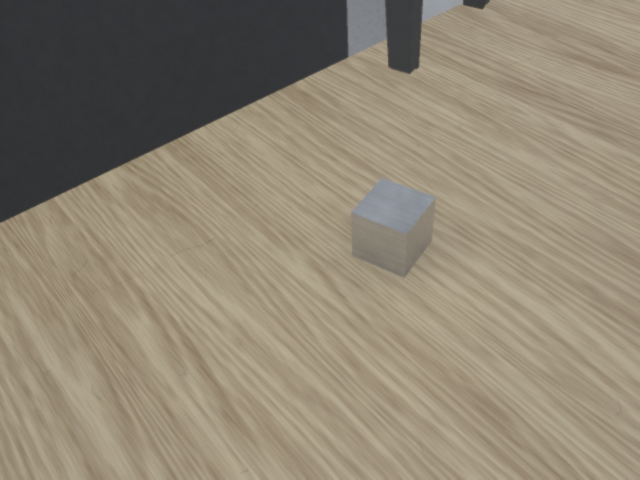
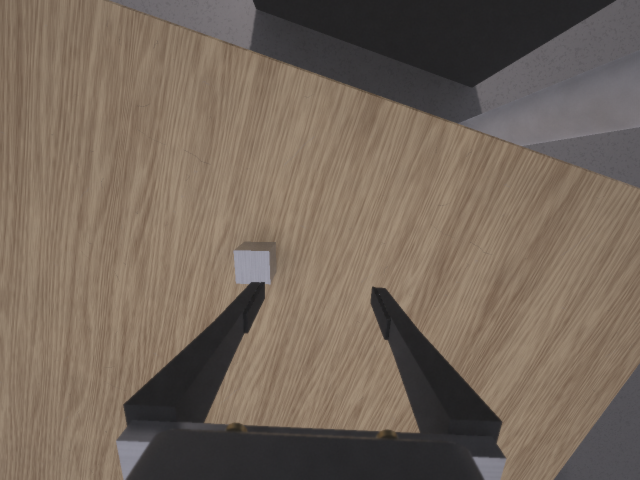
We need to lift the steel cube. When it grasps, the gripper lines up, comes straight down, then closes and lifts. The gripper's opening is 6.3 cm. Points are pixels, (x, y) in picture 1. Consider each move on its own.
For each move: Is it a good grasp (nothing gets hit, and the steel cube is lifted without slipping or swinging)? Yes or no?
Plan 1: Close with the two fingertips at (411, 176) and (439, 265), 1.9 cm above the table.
No
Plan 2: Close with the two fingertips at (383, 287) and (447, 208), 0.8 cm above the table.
Yes
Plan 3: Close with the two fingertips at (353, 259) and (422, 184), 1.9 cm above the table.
Yes
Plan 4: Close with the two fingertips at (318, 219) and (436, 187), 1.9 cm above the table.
No
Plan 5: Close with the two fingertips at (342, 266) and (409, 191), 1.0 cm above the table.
Yes
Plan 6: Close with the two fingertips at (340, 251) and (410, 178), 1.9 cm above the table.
Yes
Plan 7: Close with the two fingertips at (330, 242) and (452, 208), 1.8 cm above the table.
Yes
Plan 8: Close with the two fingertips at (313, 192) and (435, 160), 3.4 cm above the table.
No
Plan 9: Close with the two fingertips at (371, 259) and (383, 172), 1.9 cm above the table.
Yes
